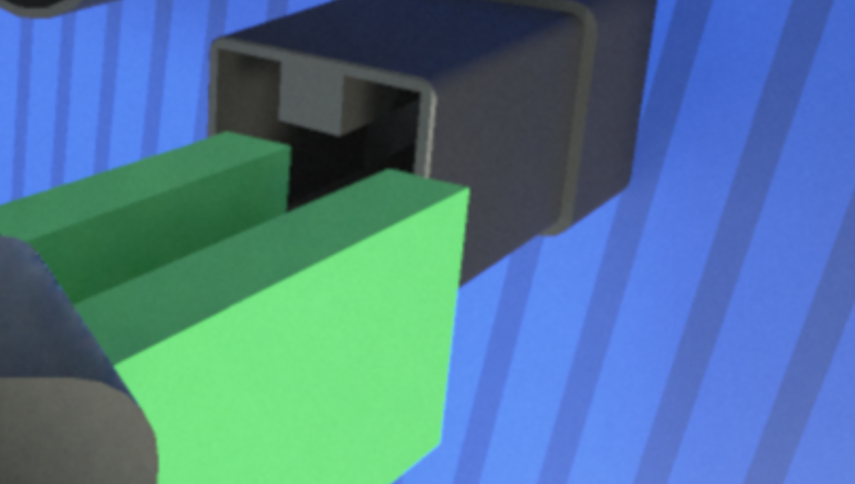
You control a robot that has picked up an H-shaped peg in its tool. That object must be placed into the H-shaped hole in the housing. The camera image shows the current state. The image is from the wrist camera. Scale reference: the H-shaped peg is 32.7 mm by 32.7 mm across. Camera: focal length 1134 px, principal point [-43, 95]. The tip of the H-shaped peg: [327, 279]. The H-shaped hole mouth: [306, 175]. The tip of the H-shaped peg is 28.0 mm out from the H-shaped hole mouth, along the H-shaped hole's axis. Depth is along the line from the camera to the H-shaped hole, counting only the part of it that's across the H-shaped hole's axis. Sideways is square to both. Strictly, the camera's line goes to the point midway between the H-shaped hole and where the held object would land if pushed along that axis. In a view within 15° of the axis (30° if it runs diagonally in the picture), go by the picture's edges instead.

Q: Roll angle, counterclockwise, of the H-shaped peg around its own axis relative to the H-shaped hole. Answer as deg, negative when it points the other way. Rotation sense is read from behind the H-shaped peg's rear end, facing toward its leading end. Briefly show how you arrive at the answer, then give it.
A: Across its leading end, its midline runs from [318, 394] to [338, 157]
Matched to the H-shaped hole, that would run from [315, 393] to [341, 158]
So it's rolled about 1° counterclockwise
Final answer: 1

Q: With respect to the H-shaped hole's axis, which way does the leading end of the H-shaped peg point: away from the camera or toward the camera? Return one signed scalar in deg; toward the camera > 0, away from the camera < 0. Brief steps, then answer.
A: If it were straight, the H-shaped peg would be seen about 40° from end-on
It's seen about 35° from end-on
Its rear end leans 40 - 35 = 5° toward the camera, so its leading end points away from the camera
Final answer: -5

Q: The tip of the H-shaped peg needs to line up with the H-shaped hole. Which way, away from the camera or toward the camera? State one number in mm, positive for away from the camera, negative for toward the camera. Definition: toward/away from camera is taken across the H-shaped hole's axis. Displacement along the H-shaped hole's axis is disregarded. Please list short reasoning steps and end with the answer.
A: Leading end at [327, 279], H-shaped hole at [306, 175]
Gap along the axis ≈ 28.0 mm
Pushed straight in, it lands at [437, 214]
Its miss has a component of 91.7 px toward the camera
Scale that way ≈ 5.57 px/mm
Offset = 91.7 / 5.57 = 16.5 mm
Final answer: 16.5

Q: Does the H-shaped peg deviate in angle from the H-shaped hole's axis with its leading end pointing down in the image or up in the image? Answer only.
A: Down
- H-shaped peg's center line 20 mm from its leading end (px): [239, 325]
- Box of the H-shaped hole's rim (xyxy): [212, 51, 420, 305]
